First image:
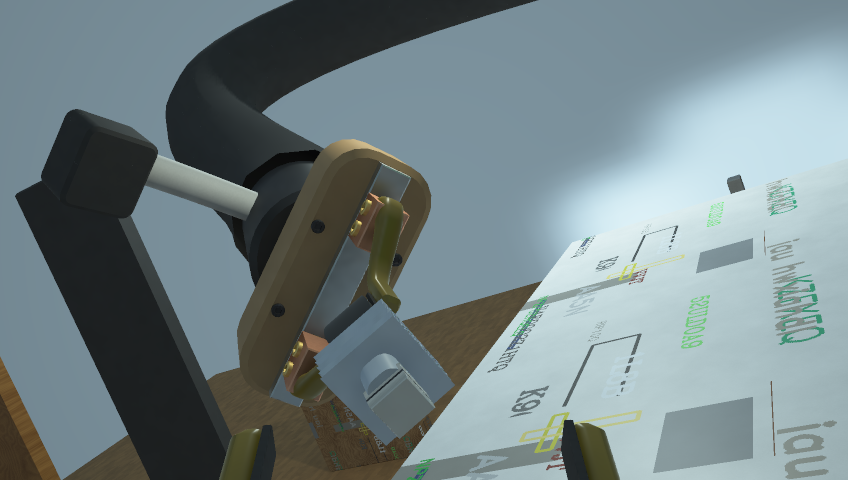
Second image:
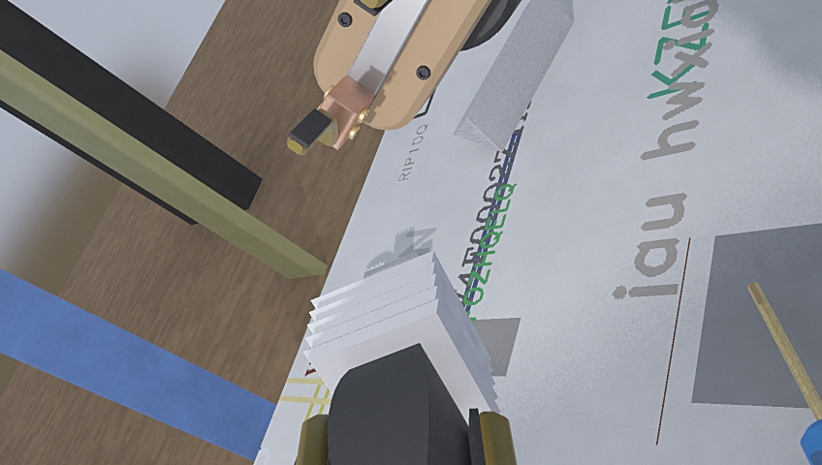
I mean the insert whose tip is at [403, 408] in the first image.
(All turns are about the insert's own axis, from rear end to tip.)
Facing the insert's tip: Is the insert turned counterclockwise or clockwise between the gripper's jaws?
clockwise

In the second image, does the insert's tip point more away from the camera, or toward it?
away

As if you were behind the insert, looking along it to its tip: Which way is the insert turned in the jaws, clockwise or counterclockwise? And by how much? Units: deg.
25° counterclockwise
